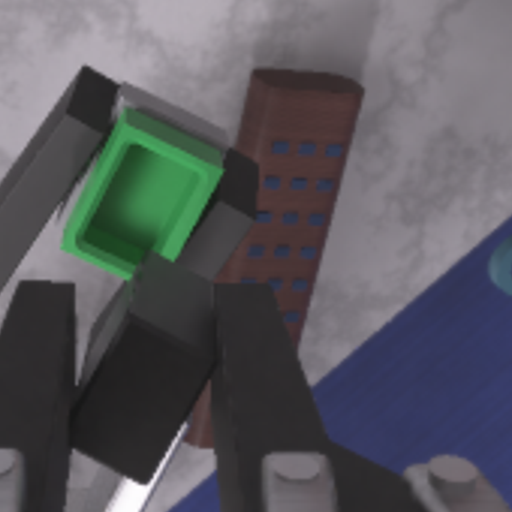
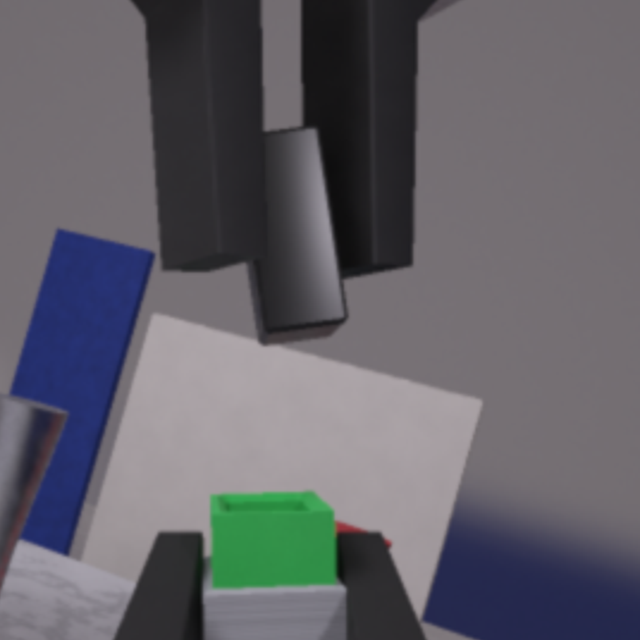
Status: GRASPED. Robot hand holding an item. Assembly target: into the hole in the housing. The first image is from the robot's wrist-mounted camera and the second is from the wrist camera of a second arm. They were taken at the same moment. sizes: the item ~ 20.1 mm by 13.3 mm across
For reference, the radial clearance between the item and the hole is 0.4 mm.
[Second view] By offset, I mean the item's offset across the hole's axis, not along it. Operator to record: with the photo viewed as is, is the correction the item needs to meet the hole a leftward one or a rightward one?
Leftward
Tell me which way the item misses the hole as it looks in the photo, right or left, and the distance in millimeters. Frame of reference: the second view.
Right, 6 millimeters
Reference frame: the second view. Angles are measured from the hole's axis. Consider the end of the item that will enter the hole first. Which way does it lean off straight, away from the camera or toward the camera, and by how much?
Toward the camera, 3°
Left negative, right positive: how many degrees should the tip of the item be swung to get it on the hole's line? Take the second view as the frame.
-7°
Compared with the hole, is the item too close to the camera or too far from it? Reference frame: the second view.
Too close
